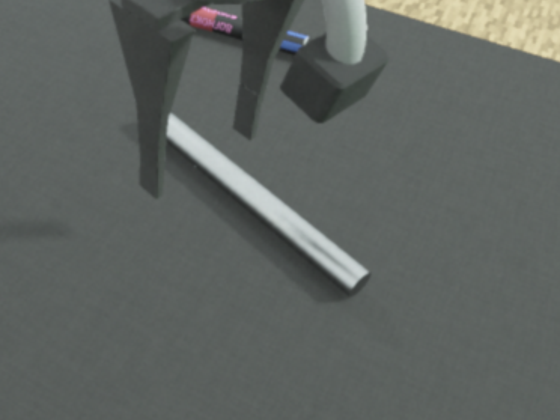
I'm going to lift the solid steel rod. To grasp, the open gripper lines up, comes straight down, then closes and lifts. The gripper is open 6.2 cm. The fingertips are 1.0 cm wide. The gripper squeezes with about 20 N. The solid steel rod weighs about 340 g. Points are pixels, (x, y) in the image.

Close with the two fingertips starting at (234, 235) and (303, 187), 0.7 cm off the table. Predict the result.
It's held firmly, and lifts cleanly.
